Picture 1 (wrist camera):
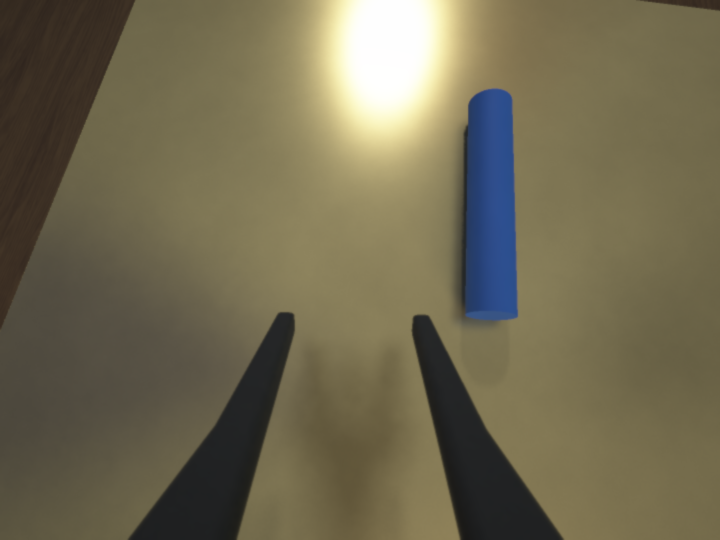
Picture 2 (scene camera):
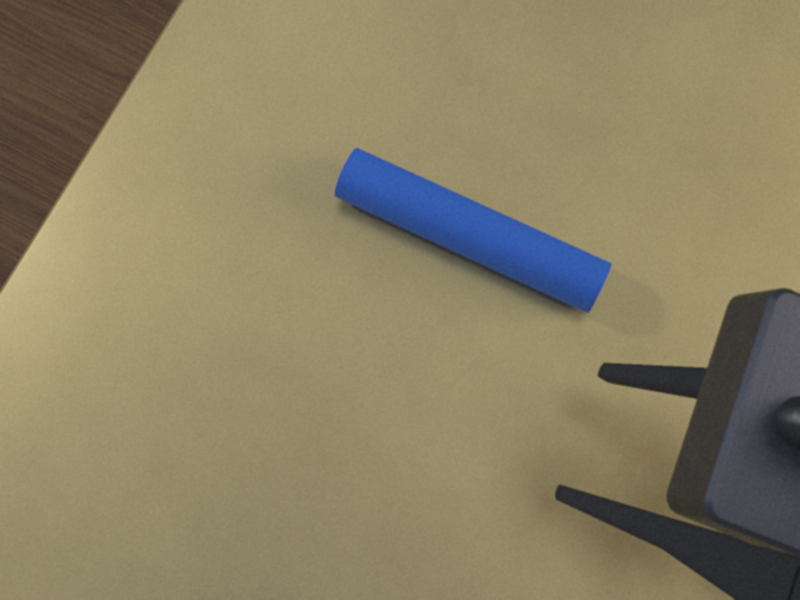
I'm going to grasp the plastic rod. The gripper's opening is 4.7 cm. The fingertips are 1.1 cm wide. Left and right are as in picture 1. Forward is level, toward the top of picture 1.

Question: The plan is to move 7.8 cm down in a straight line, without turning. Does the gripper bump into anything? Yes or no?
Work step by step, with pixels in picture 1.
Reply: Path of the gripper's tip: (353, 323) to (353, 341)
Height above the table: 5.2 cm to -2.5 cm
After 5.1 cm, a finger hits the table at (400, 344).
Answer: Yes
